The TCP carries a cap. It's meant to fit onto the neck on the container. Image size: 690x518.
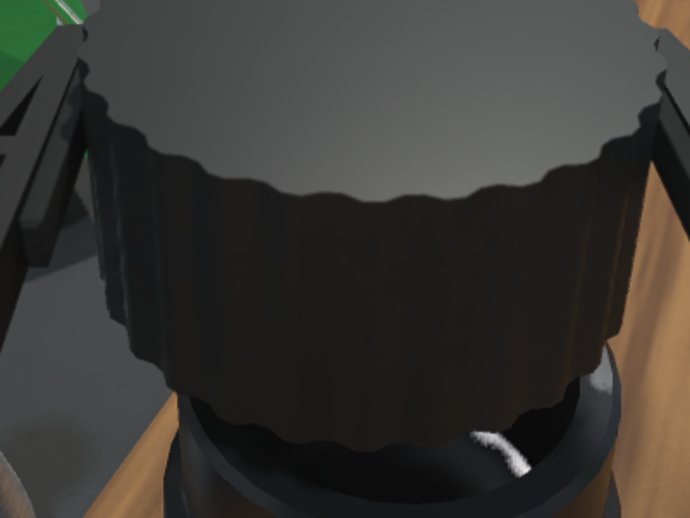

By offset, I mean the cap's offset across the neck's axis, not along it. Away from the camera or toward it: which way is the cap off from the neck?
away
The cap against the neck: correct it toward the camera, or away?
toward the camera
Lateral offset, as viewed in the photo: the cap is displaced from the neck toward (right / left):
Left
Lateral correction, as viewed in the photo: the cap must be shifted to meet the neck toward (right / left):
Right
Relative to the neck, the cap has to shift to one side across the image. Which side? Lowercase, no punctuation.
right
